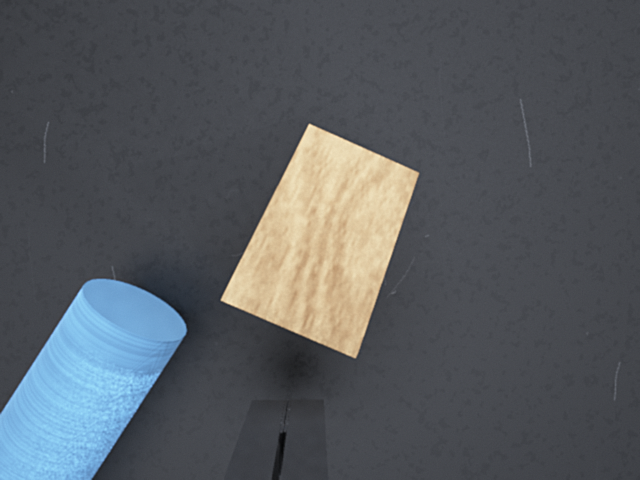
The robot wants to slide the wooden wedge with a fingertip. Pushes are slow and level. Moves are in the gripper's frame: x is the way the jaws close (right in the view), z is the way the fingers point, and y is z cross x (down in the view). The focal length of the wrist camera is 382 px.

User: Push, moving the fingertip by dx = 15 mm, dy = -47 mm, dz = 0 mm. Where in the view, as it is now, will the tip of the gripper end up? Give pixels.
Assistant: [328, 294]

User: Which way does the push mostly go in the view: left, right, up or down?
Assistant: up

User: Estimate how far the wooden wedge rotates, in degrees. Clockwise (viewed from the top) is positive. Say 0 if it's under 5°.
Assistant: -24
